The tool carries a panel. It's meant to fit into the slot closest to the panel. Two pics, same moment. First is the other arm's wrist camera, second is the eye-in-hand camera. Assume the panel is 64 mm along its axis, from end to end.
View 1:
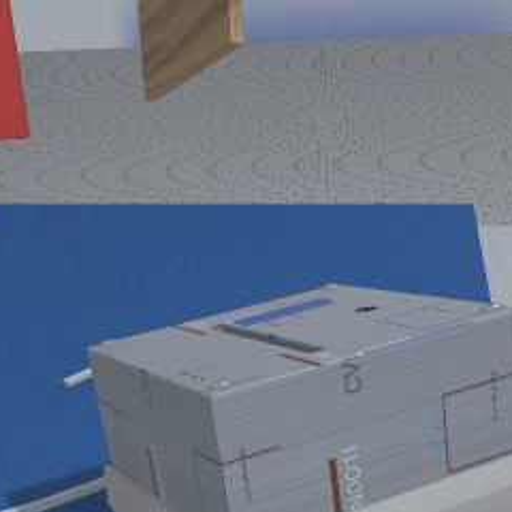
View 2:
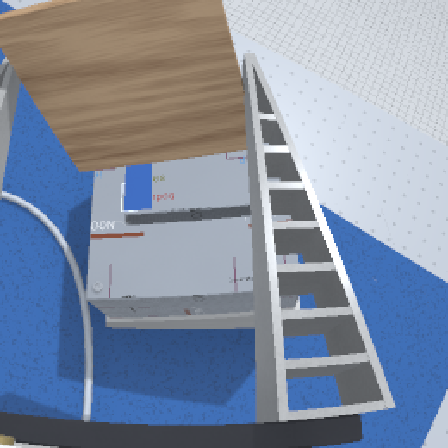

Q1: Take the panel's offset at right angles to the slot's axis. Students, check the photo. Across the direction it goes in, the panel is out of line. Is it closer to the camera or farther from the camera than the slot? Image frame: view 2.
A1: Closer
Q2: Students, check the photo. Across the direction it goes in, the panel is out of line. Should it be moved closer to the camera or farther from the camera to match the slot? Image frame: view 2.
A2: Farther
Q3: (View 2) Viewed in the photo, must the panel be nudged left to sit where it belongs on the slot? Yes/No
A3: No
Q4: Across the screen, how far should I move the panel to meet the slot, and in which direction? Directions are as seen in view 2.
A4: 3.1 mm to the right
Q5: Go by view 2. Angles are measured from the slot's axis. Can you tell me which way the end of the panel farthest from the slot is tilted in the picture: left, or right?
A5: Left
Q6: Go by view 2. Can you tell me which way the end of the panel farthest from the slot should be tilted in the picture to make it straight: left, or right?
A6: Right
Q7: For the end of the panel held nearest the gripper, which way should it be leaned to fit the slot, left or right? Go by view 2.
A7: right
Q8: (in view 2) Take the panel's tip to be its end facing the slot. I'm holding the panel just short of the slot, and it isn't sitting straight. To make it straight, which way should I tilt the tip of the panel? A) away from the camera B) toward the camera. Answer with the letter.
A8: A
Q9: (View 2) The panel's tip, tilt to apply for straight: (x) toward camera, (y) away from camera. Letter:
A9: y
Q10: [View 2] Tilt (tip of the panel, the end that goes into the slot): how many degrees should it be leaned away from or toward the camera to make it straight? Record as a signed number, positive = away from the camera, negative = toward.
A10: 10.2°
